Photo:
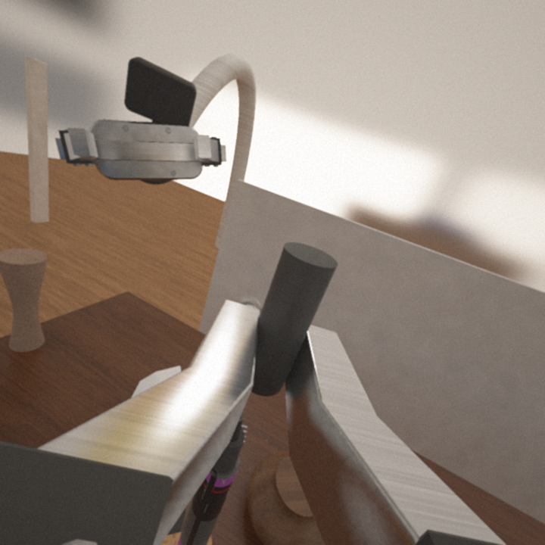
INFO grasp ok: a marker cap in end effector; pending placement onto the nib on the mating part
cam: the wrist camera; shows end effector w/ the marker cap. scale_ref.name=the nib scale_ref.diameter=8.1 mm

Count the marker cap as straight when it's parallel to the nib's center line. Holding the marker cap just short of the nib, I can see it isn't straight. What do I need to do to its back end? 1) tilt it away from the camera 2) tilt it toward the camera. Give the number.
1

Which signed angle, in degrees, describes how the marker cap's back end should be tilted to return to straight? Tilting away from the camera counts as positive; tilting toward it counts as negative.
+2°

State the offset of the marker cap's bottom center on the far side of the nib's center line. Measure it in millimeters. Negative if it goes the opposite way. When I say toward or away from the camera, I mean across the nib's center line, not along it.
-1
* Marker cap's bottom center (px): (261, 377)
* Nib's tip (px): (239, 417)
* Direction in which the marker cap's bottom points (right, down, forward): [-0.30, 0.87, 0.40]
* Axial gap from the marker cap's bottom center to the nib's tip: 17 mm
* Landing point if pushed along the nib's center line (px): (244, 421)
